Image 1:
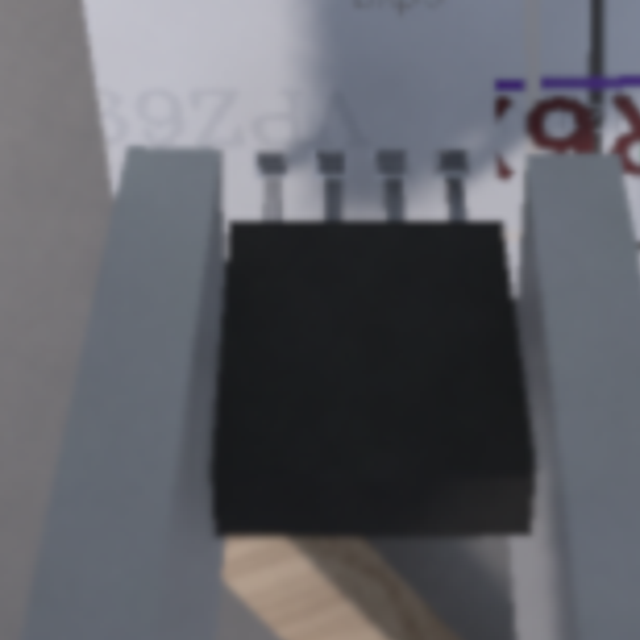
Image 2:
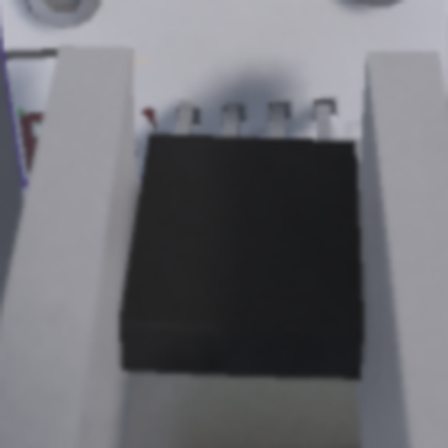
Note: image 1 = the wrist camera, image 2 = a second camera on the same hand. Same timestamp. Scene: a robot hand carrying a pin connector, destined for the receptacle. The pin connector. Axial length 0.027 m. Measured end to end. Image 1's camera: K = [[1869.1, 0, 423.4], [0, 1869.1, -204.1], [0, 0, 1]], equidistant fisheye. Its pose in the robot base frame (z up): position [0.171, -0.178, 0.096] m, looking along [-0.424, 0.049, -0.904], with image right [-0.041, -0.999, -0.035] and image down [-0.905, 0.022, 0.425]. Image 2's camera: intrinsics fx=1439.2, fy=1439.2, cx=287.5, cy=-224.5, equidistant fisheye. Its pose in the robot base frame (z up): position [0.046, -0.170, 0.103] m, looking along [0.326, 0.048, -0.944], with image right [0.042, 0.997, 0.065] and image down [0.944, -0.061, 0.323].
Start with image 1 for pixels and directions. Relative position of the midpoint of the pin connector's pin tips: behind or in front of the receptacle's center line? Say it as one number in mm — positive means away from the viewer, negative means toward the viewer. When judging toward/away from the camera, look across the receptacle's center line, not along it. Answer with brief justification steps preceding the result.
Image 1: tip at [363, 184], receptacle at [360, 164]
Image 2: tip at [255, 108], receptacle at [257, 113]
Let g be the gap along the axis, d the offset away from image 1's camera, and s the offset to the right in image 1
s ≈ 0.3 mm
In image 1 it looks 1.1 mm out along the axis: 0.6 g + 0.8 d = 1.1
In image 2 it looks -0.5 mm out along the axis: 0.54 g - 0.83 d - 0.14 s = -0.5
Solving: g = 0.6 mm, d = 0.9 mm
Answer: 0.9
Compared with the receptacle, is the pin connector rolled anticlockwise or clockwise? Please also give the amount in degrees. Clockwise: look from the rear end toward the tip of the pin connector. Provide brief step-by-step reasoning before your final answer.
Across its tip, its midline runs from [264, 183] to [462, 183]
Matched to the receptacle, that would run from [264, 189] to [462, 178]
So it's rolled about 4° clockwise
Answer: Clockwise, 4 degrees
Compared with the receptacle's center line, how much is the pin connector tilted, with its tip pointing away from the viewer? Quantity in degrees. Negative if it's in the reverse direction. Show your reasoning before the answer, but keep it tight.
If it were straight, the pin connector would be seen about 37° from end-on
It's seen about 34° from end-on
Its rear end leans 37 - 34 = 3° toward the viewer, so its tip points away from the viewer
Answer: 3
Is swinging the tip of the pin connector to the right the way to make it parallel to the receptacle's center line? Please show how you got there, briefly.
Tip at [363, 184]
20 mm back along its center line: [370, 410]
If it were straight, that would be at [338, 423]
The difference has a component of 30.1 px to the right
At about 20.24 px/mm, that's 30.1 / 20.24 = 1.5 mm
Its rear end leans asin(1.5 / 20) = 4° that way, so its tip points to the left
Answer: Yes
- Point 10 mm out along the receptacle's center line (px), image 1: [349, 274]
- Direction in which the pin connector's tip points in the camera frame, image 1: [-0.04, -0.38, 0.92]
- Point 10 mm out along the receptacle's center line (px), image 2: [264, 187]
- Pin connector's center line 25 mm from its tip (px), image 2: [242, 332]
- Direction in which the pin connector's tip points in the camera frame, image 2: [0.01, -0.37, 0.93]
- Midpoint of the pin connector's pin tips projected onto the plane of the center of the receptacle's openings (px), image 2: [254, 103]
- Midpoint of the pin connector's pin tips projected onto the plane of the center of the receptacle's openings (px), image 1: [364, 177]
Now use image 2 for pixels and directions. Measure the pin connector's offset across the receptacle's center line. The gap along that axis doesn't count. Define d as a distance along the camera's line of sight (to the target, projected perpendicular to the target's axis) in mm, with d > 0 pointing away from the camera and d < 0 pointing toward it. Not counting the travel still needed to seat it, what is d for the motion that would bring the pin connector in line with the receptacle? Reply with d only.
0.9
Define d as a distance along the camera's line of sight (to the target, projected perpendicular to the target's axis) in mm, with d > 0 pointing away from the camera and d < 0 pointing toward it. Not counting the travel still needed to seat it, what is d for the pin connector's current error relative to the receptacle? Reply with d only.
-0.9
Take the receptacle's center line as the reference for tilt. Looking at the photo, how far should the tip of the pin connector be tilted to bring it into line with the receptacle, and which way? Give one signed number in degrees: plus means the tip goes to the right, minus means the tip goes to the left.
-5°
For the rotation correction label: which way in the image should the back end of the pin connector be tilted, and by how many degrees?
Right, 5°
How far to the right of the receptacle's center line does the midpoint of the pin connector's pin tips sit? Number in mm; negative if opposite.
-0.1
